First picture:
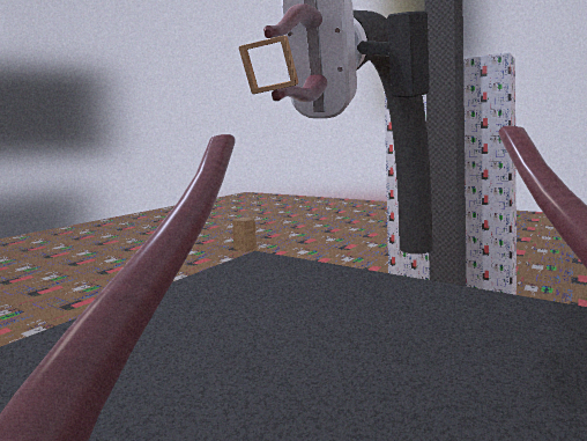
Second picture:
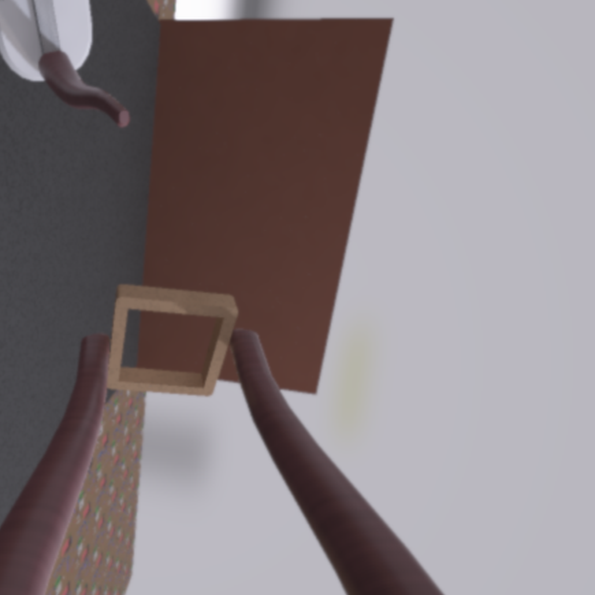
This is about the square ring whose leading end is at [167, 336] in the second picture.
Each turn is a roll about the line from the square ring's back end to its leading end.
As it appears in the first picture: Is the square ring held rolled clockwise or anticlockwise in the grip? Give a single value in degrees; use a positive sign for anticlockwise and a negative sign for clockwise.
8.7

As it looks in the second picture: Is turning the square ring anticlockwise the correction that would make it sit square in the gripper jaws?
yes

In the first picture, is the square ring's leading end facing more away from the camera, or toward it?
toward
